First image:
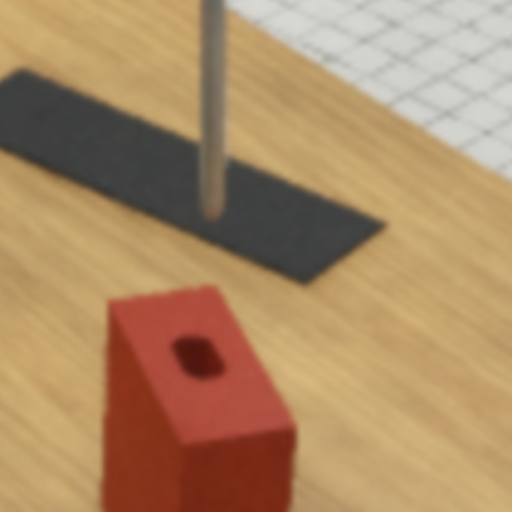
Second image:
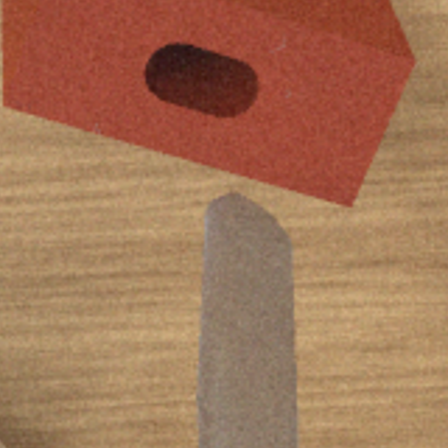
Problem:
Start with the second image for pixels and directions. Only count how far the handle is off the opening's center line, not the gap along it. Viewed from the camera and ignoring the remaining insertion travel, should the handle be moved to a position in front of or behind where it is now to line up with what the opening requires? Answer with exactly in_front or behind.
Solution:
in_front
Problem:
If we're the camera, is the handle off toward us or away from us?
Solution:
away from us
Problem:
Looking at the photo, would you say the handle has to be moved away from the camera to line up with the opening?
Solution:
No
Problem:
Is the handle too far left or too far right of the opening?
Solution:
right
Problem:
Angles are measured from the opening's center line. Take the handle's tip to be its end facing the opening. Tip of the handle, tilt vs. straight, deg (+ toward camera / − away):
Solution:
-3°
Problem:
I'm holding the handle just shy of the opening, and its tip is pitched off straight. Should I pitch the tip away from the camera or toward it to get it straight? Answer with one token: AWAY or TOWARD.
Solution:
TOWARD
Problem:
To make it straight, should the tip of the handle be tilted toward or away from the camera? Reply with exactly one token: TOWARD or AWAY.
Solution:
TOWARD
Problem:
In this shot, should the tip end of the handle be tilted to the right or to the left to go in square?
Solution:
It should be tilted to the left.
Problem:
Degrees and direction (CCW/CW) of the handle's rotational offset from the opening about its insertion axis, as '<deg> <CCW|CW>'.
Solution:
15 CW
